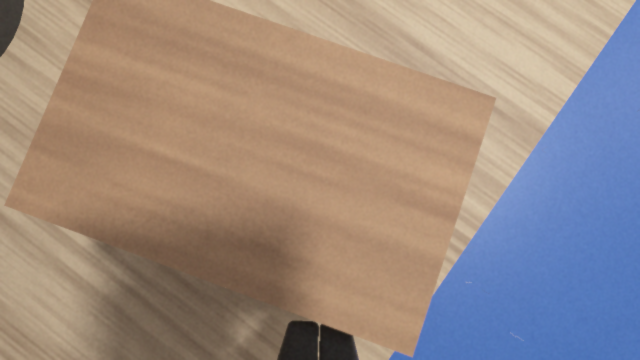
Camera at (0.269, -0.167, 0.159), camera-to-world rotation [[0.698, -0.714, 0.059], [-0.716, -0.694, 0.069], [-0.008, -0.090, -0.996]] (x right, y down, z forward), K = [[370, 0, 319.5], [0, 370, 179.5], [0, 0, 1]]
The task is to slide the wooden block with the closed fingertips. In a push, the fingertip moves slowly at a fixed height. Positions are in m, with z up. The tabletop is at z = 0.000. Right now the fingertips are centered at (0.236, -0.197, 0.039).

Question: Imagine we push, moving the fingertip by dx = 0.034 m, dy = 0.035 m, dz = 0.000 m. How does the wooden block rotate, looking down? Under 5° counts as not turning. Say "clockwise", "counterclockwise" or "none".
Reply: counterclockwise

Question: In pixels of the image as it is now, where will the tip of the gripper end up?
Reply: (314, 197)

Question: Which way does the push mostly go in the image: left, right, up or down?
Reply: up

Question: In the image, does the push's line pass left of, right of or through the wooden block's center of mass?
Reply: Right of it
